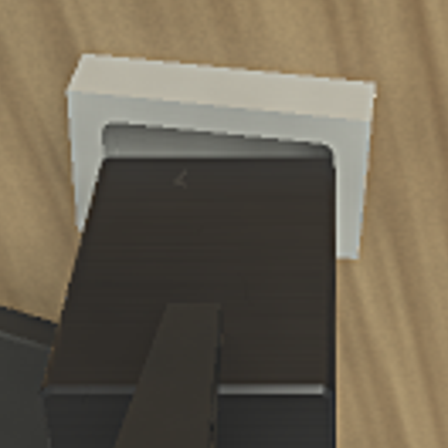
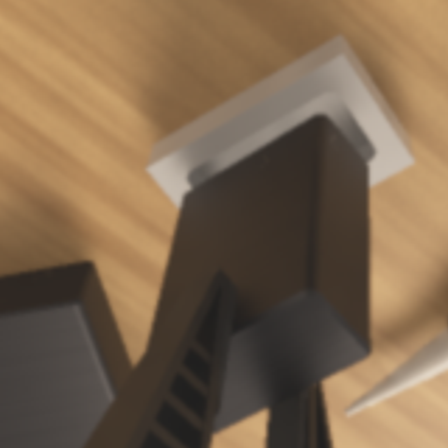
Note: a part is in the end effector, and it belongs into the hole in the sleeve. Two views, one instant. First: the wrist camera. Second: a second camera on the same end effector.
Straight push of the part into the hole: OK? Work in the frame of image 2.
Not yet. Swing the part's tail end 6° closer to the camera, pivoting on its leading end. Roll it 4° clockwise, as seen from its tail end. Move the part 1 mm right and 1 mm closer to the camera. Then slide it straight in.
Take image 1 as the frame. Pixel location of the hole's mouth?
(217, 177)
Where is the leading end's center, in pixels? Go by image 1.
(220, 199)
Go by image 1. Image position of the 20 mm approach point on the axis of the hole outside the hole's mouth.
(192, 270)
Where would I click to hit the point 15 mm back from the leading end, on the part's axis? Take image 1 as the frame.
(211, 265)
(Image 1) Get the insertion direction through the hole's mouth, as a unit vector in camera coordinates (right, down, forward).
[0.09, -0.62, 0.78]
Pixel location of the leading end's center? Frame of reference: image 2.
(275, 181)
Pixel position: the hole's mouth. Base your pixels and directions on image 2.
(281, 165)
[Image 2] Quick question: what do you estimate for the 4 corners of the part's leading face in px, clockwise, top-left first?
(183, 195), (322, 111), (368, 167), (232, 246)
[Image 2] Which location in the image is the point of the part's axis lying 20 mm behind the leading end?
(266, 252)
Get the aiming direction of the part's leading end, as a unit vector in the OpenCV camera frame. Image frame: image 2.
[0.00, -0.57, 0.82]
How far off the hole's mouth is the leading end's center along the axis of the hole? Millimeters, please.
5 mm
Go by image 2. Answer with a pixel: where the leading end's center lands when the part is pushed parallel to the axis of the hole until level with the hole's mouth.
(276, 168)
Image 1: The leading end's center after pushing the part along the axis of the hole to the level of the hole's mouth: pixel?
(225, 178)
